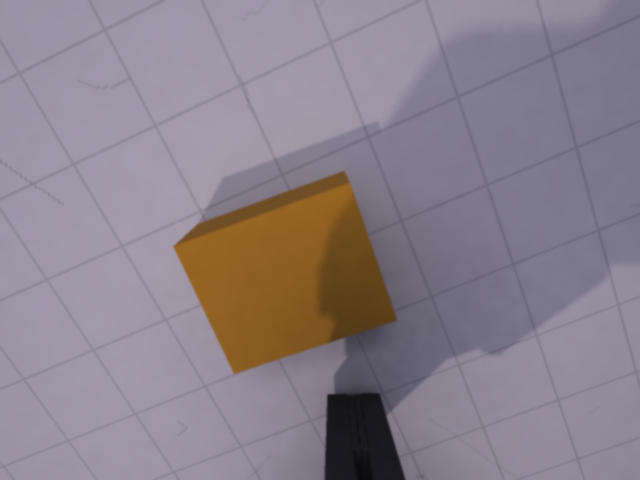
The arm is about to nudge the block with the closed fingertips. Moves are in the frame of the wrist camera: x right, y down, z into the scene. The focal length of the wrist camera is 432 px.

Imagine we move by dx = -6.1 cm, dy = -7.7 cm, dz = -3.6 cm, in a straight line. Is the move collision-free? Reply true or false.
false

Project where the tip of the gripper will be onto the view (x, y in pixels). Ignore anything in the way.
(126, 174)
